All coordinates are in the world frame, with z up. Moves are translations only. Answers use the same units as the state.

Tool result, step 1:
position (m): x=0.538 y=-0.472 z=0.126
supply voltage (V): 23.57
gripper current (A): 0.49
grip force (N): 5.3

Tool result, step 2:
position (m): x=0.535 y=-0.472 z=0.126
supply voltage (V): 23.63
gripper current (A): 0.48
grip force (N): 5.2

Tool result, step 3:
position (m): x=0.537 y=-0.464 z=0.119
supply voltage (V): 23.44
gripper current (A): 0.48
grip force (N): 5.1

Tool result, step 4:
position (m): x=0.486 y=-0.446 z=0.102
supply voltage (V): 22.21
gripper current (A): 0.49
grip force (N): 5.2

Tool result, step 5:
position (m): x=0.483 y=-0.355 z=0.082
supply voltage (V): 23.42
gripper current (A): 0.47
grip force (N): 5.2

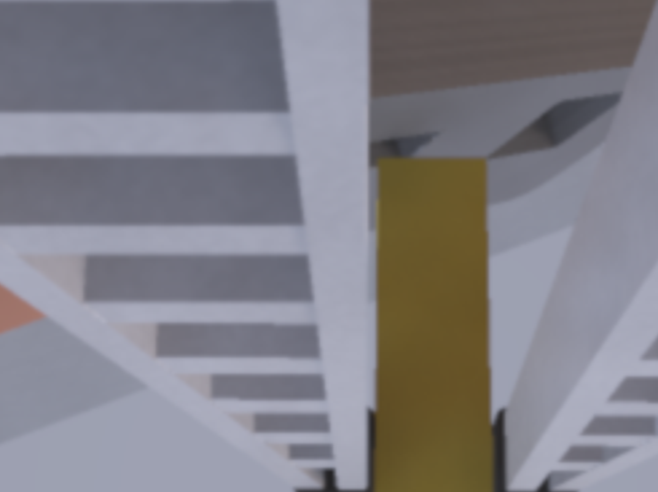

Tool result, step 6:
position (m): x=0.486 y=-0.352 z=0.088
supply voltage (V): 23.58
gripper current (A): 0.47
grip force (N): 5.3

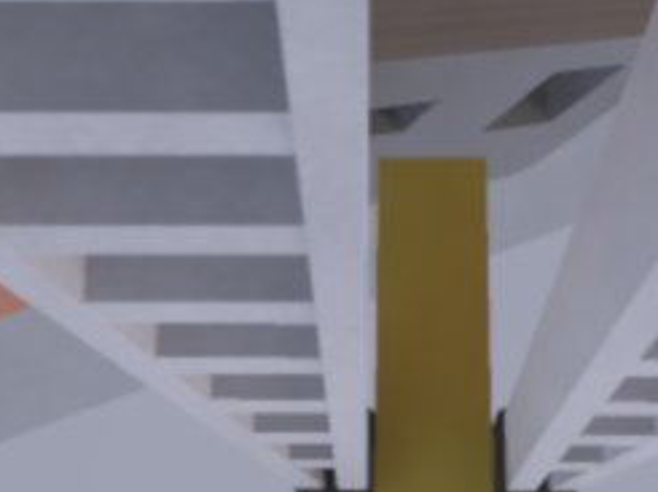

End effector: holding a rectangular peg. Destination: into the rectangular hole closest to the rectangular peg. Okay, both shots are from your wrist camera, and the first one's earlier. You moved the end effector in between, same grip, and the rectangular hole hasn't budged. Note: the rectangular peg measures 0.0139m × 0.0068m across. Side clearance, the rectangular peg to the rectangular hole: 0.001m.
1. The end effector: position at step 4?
x=0.486 y=-0.446 z=0.102
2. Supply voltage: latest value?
23.58 V
